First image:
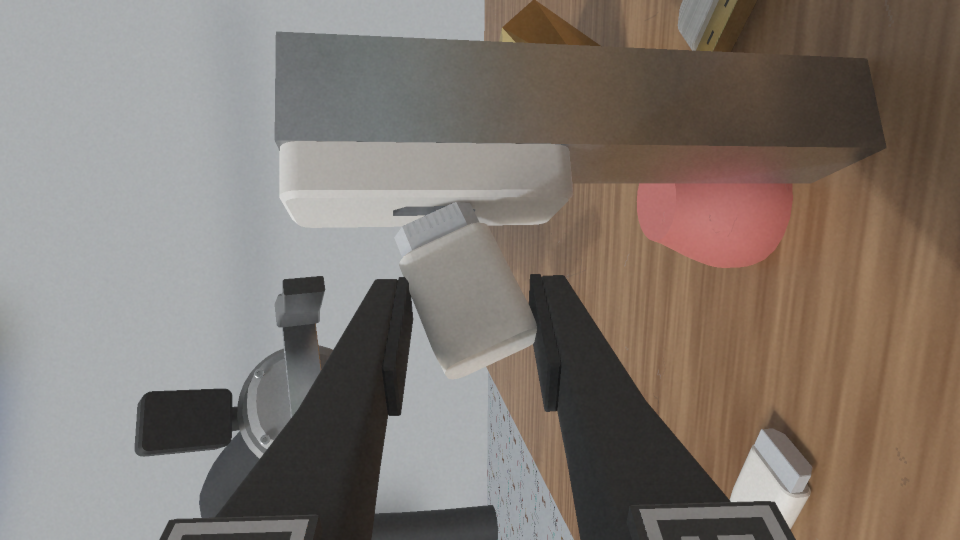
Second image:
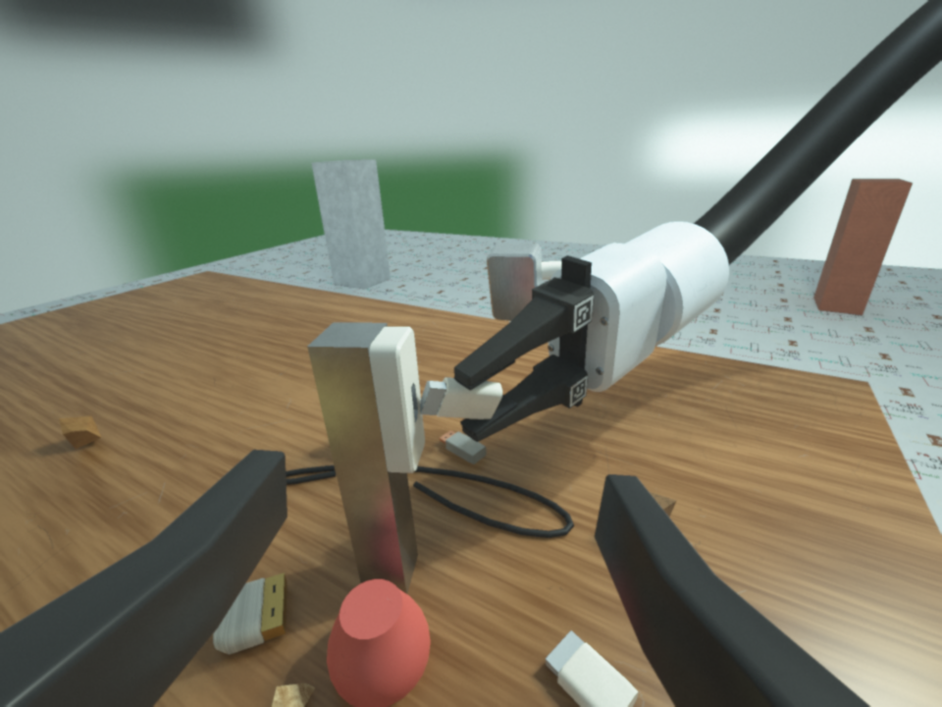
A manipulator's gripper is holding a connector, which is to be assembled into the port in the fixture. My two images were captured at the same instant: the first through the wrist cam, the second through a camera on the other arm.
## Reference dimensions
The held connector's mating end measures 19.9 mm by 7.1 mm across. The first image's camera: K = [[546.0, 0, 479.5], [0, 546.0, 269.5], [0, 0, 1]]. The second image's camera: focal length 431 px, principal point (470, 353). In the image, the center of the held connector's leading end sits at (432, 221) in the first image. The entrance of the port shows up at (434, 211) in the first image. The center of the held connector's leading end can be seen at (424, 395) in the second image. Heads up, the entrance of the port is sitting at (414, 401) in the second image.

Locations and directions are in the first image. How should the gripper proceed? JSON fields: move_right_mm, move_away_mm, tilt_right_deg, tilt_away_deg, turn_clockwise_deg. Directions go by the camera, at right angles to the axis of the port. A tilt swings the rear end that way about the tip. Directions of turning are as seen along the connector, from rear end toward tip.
{"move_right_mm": 0.6, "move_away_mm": 4.1, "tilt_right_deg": -18, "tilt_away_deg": 20, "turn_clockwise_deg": 16}
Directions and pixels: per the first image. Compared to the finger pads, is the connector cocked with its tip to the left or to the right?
left
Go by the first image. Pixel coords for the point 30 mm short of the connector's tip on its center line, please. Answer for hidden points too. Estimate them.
(480, 326)
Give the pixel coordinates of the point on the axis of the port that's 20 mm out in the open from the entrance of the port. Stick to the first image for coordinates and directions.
(438, 290)
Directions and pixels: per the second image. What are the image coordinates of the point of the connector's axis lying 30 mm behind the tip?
(481, 400)
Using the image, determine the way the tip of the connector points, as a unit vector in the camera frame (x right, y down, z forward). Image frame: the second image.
[-0.94, -0.11, -0.33]
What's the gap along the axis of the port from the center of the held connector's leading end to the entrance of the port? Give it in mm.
3.8 mm
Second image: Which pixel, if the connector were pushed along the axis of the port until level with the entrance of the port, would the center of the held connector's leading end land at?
(416, 395)
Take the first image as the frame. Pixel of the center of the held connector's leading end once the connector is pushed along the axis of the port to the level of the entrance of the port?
(431, 205)
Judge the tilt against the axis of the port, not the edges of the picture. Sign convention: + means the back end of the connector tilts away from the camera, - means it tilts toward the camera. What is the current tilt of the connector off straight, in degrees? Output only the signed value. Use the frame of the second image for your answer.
+27
